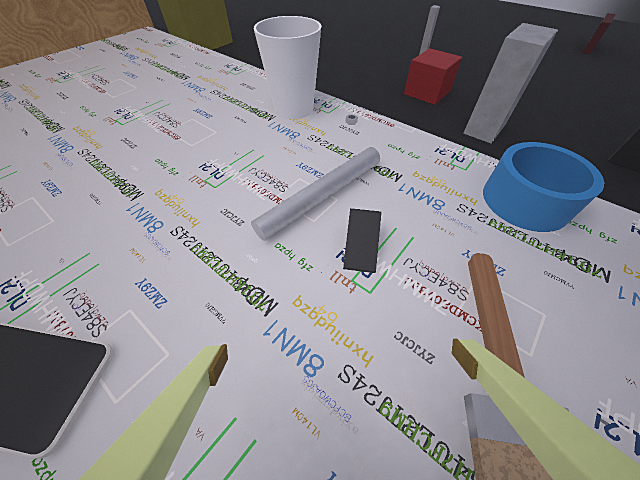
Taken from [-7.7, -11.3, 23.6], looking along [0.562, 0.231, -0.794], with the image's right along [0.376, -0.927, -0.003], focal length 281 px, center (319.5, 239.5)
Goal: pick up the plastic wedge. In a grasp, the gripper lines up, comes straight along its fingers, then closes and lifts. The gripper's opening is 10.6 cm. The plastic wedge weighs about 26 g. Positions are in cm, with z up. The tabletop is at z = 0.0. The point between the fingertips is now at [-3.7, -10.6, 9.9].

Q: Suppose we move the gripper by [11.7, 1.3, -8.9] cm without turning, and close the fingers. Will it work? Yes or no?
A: No

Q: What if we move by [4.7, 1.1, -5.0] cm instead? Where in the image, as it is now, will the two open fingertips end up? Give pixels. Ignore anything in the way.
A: [269, 302] and [417, 299]

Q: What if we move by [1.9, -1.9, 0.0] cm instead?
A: [281, 328] and [495, 323]
